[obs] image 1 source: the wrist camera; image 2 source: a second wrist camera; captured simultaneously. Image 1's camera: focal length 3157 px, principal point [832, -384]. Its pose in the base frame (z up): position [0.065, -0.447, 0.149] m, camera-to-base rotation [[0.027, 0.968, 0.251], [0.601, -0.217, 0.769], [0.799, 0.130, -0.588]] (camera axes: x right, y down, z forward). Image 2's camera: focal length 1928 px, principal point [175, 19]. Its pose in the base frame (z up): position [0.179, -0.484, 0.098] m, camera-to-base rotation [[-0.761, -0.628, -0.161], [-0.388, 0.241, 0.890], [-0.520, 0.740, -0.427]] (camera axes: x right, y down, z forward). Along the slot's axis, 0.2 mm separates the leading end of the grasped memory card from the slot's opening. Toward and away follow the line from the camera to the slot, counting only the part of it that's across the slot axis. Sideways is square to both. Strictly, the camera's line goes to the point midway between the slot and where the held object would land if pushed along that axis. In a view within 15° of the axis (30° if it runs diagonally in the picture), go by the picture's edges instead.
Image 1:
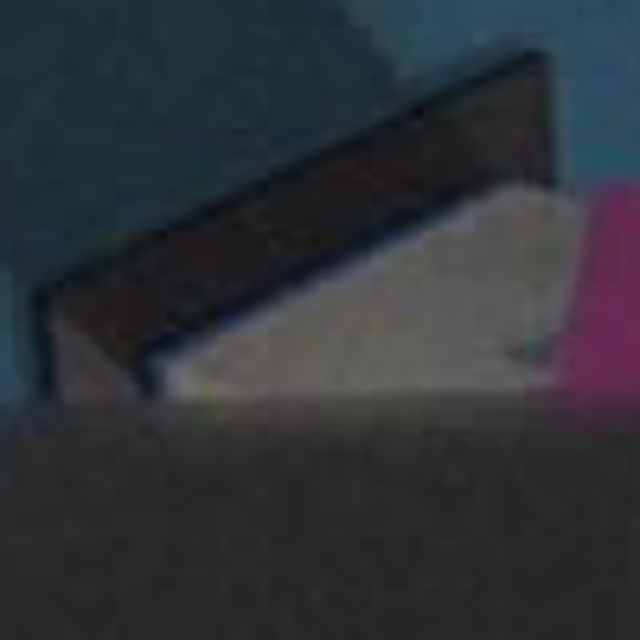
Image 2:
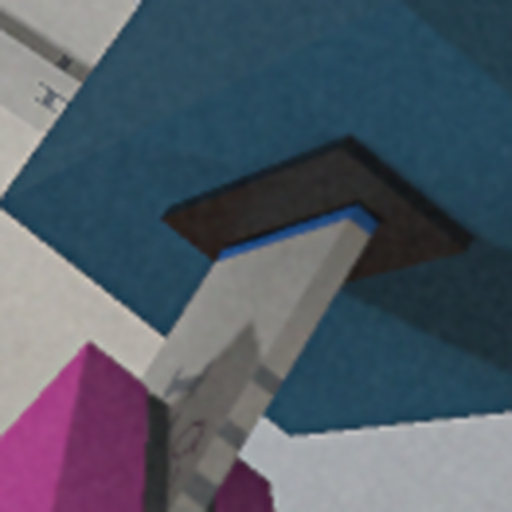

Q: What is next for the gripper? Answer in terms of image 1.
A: It's lined up and straight, so push it straight in.
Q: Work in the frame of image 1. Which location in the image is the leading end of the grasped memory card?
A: [334, 279]
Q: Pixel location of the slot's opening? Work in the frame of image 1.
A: [329, 278]
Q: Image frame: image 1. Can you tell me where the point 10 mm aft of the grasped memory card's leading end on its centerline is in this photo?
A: [480, 332]
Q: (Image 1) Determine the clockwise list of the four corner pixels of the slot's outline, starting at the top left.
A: [137, 350], [495, 167], [498, 213], [142, 402]
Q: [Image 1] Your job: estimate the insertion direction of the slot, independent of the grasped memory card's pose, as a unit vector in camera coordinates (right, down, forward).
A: [-0.80, -0.13, 0.59]
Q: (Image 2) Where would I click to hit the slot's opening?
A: [299, 234]
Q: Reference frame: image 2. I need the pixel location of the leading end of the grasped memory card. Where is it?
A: [296, 235]
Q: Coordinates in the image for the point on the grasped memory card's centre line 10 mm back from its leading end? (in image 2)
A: [233, 337]
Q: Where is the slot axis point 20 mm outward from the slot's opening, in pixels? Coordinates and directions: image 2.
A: [168, 443]
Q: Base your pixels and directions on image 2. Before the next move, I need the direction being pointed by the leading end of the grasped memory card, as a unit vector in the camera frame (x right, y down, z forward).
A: [0.52, -0.74, 0.43]
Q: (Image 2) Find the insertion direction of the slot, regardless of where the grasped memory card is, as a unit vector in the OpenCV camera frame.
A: [0.52, -0.74, 0.43]
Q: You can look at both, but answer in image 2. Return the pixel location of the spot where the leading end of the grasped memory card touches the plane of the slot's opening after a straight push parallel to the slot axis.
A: [297, 233]
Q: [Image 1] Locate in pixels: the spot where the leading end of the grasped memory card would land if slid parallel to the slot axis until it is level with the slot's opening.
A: [331, 278]
